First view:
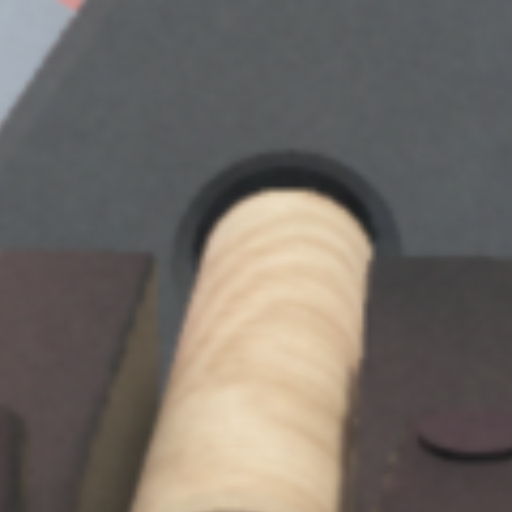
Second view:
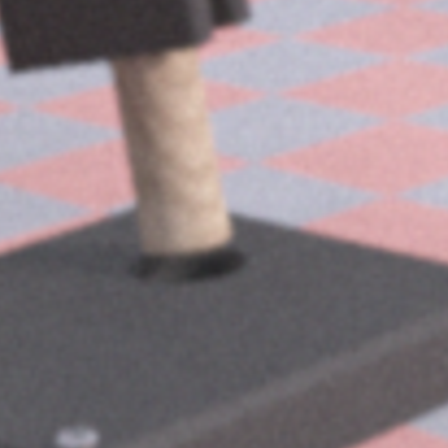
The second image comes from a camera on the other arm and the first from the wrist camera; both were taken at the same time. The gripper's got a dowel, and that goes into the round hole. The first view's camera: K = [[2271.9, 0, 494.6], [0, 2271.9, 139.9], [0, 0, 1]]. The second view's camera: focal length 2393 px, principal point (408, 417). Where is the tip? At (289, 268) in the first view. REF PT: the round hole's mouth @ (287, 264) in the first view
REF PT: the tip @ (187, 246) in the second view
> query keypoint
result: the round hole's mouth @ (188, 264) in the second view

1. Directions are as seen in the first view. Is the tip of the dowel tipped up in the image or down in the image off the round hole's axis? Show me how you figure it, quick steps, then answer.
Tip at (289, 268)
30 mm back along its center line: (256, 457)
If it were straight, that would be at (313, 394)
The difference has a component of 62.3 px down in the image
At about 18.44 px/mm, that's 62.3 / 18.44 = 3.4 mm
Its back end leans asin(3.4 / 30) = 7° that way, so its tip points up in the image
So: Up
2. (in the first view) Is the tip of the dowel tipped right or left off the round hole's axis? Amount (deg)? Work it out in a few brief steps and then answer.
Tip at (289, 268)
30 mm back along its center line: (256, 457)
If it were straight, that would be at (313, 394)
The difference has a component of 57.1 px left
At about 19.17 px/mm, that's 57.1 / 19.17 = 3.0 mm
Its back end leans asin(3.0 / 30) = 6° that way, so its tip points right
So: Right, 6°
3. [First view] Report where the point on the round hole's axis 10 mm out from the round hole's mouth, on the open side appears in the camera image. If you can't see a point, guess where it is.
(294, 299)
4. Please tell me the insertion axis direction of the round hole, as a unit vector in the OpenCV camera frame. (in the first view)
[-0.13, -0.16, 0.98]
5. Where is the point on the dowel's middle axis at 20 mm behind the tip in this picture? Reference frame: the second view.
(159, 91)
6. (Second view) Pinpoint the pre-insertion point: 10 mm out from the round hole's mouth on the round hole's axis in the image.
(180, 189)
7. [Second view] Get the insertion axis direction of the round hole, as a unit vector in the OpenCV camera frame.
[0.06, 0.93, 0.37]
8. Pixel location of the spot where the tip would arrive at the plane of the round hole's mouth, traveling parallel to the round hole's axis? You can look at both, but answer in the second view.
(189, 264)
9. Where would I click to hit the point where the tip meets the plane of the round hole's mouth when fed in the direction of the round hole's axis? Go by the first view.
(287, 261)
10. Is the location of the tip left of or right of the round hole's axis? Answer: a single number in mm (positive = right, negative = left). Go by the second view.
0.2
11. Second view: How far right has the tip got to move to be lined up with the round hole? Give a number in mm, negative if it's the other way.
-0.2
